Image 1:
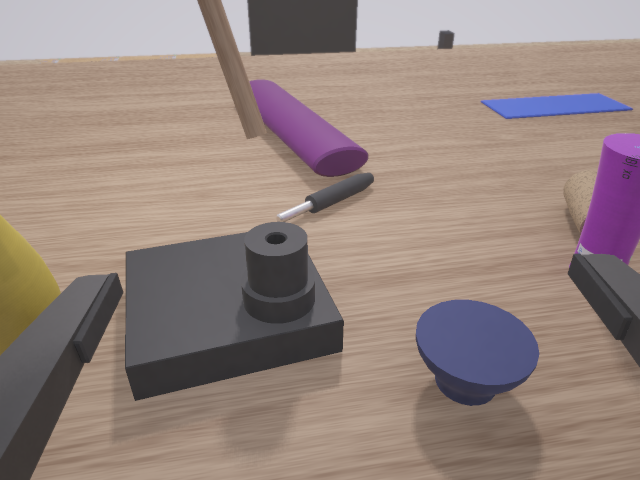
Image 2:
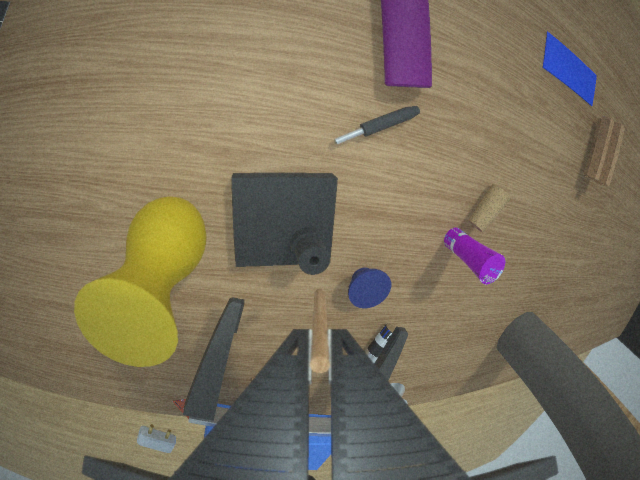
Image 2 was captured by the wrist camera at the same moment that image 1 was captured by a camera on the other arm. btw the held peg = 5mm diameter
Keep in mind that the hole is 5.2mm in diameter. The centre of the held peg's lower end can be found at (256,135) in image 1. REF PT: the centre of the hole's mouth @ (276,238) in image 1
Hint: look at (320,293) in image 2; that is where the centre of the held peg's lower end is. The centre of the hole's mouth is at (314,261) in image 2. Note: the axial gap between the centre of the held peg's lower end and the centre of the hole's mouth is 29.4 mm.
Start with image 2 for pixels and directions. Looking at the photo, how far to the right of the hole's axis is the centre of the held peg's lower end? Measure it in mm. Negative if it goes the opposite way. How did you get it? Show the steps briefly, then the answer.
Tip at (320,293), hole at (314,261)
Gap along the axis ≈ 29.4 mm
Pushed straight in, it lands at (308,261)
Its miss has a component of 6.1 px to the left
Scale that way ≈ 1.9 px/mm
Offset = 6.1 / 1.9 = 3.2 mm
Final answer: -3.2
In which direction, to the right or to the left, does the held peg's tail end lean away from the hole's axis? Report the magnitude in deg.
Left, 5 degrees
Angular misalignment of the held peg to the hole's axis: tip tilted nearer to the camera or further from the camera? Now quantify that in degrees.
Further, 22 degrees
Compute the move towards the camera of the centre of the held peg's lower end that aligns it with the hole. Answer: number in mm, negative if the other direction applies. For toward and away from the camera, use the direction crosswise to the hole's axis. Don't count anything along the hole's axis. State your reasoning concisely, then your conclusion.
Image 2: tip at (320,293), hole at (314,261)
Image 1: tip at (256,135), hole at (276,238)
Let g be the gap along the axis, d the offset away from image 2's camera, and s the offset to the right in image 2
s ≈ -3.2 mm
In image 2 it looks 14.4 mm out along the axis: 0.52 g + 0.85 d + 0.02 s = 14.4
In image 1 it looks 24.2 mm out along the axis: 0.84 g - 0.45 d + 0.3 s = 24.2
Solving: g = 29.4 mm, d = -1.0 mm
Final answer: -1.0
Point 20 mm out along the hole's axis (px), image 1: (272,170)
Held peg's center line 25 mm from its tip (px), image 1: (217,24)
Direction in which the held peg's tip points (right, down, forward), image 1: [0.30, 0.90, 0.32]
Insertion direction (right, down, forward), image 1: [-0.01, 0.83, 0.55]
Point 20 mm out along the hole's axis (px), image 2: (322,281)
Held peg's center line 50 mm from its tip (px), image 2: (320,343)
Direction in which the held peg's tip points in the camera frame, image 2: [0.00, -0.11, 0.99]
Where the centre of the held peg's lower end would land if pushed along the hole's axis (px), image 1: (264,240)
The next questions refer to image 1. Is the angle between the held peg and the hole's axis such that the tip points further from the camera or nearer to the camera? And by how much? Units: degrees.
Nearer, 16 degrees
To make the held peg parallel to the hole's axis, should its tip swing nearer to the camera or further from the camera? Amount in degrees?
Further, 16 degrees
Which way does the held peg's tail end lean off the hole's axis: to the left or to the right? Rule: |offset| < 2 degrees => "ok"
Left
